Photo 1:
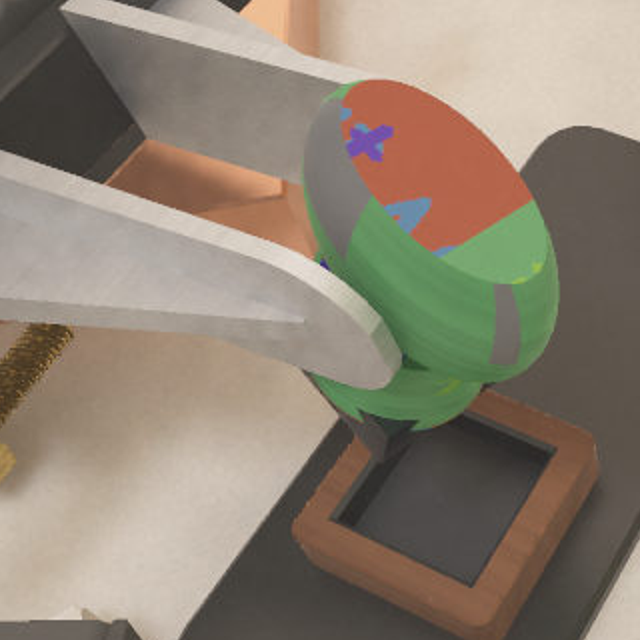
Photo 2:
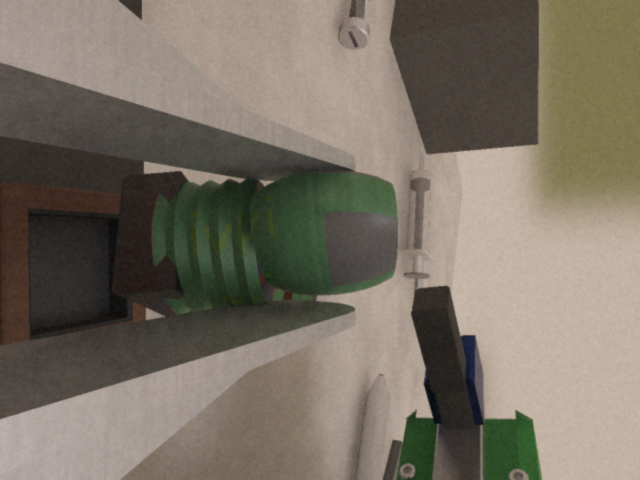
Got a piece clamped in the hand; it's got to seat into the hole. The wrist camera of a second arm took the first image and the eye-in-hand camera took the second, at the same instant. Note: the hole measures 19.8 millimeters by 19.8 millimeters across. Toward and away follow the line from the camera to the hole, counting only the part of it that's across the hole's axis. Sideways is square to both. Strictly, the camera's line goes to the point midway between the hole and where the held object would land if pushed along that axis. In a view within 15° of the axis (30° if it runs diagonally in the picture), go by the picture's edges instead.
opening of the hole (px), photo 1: (444, 483)
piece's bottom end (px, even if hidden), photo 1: (391, 367)
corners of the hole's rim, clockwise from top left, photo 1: (421, 394), (551, 450), (470, 581), (335, 516)
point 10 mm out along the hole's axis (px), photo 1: (427, 443)
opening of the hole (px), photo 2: (86, 270)
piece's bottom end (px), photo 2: (142, 251)
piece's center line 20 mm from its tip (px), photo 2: (270, 242)
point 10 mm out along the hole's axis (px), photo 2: (127, 271)
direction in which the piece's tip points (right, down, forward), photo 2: [-1.00, 0.07, 0.04]
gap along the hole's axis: 18.5 mm
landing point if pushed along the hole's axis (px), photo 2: (60, 252)
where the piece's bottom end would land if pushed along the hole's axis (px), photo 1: (425, 446)
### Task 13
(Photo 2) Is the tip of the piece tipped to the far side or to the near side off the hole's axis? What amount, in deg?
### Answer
22 deg to the near side
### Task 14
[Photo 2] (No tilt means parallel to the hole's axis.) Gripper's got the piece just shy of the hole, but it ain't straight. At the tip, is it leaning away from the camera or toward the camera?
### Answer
Toward
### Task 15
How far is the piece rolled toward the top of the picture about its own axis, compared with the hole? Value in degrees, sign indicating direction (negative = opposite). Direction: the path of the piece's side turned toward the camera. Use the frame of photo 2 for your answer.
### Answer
18
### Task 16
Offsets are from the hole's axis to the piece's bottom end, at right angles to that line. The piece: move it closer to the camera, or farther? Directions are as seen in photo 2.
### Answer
Farther
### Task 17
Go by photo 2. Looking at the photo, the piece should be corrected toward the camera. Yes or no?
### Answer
No
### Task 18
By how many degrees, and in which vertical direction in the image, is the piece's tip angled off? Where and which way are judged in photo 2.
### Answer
4° down
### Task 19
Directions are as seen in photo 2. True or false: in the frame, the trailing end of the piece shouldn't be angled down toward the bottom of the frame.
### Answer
False
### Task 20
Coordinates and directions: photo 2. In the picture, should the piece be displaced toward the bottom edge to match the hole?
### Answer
Yes
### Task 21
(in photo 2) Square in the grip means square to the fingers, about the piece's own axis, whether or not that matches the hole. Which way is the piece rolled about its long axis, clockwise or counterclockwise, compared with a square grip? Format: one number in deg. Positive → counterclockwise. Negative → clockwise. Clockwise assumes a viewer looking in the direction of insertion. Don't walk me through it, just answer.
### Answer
-19
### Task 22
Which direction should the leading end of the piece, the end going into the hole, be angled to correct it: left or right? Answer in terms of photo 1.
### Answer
right
